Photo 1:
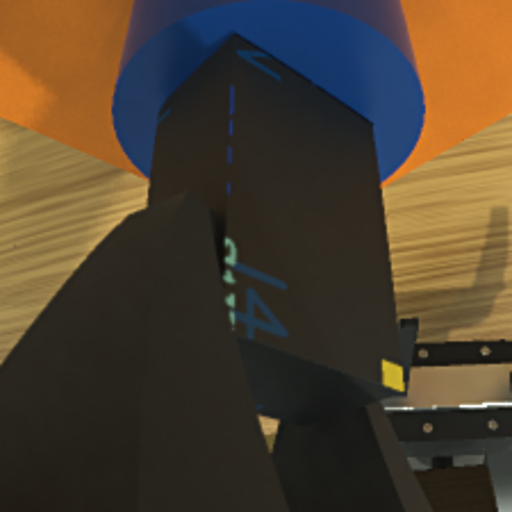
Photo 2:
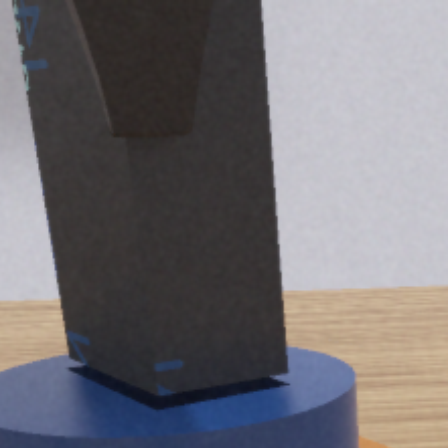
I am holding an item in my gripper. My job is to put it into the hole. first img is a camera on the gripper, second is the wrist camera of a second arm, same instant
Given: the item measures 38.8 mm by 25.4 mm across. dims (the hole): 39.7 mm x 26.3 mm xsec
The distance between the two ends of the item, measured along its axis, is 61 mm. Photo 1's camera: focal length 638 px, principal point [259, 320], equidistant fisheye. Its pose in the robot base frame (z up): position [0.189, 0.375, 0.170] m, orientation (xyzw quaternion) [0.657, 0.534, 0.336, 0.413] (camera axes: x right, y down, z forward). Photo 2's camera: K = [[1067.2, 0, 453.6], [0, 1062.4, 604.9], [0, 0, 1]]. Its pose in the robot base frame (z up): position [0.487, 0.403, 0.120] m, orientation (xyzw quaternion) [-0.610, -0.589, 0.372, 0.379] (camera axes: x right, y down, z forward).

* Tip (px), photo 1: [267, 113]
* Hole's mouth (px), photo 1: [268, 113]
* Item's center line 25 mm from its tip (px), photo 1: [268, 206]
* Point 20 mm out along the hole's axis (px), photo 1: [269, 185]
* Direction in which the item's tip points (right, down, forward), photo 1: [0.00, -0.90, 0.44]
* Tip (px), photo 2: [175, 365]
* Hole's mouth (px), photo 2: [174, 376]
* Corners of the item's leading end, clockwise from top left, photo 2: [69, 358], [189, 340], [288, 373], [158, 396]
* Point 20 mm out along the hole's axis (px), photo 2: [161, 265]
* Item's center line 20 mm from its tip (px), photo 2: [162, 254]
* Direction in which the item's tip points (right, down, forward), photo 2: [0.01, 0.90, 0.43]
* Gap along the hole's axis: 1.6 mm
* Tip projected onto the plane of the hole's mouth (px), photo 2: [176, 374]
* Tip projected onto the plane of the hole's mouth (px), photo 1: [267, 108]
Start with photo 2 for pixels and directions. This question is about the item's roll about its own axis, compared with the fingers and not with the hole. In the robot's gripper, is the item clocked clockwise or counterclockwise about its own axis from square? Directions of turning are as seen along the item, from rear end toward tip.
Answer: Counterclockwise
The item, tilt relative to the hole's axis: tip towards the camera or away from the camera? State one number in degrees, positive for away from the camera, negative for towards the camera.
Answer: 0
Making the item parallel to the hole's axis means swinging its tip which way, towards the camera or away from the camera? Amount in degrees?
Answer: 0°
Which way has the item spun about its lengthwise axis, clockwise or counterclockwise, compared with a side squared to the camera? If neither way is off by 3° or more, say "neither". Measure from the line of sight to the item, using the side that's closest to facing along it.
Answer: Counterclockwise
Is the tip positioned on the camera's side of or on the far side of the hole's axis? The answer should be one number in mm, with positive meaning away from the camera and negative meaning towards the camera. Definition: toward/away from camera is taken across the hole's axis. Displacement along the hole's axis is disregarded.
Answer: 1.5
